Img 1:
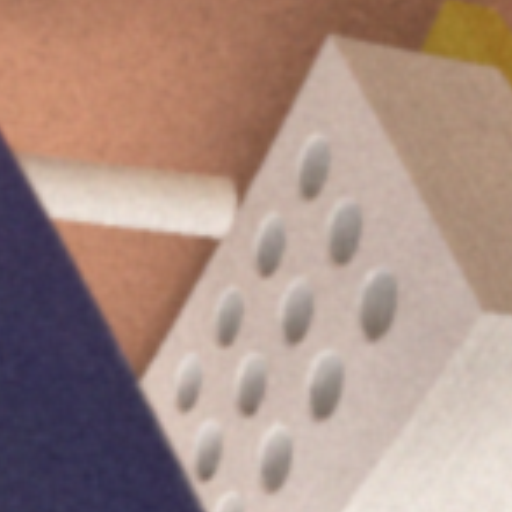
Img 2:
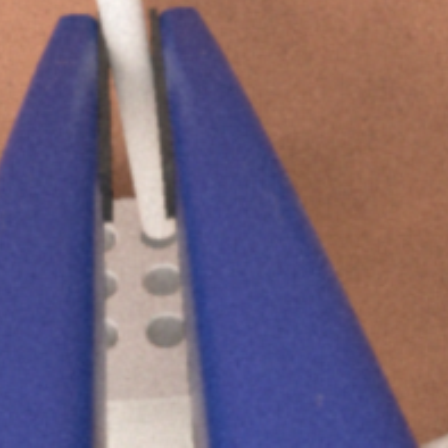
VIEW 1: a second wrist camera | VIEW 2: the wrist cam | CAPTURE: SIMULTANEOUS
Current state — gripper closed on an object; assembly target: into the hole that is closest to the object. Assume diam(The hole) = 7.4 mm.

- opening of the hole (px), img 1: (342, 232)
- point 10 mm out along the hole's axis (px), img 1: (264, 220)
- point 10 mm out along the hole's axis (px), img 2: (160, 246)
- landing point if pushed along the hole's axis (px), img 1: (342, 226)
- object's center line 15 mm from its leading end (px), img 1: (92, 191)

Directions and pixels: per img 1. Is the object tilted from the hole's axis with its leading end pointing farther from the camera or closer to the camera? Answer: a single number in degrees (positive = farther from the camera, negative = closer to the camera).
-2

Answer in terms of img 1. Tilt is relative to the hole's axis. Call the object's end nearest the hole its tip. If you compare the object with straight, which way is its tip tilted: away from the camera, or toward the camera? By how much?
Toward the camera, 2 degrees
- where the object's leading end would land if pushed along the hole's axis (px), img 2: (165, 277)

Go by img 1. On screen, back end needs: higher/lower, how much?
Higher, 3°

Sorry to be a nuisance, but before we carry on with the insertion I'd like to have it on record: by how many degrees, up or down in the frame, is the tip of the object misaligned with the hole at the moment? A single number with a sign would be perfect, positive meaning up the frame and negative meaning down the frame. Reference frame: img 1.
+3°
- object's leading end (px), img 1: (223, 207)
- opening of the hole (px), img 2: (162, 279)
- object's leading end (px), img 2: (161, 225)

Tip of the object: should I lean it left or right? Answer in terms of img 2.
Left.

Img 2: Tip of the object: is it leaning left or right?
Right.
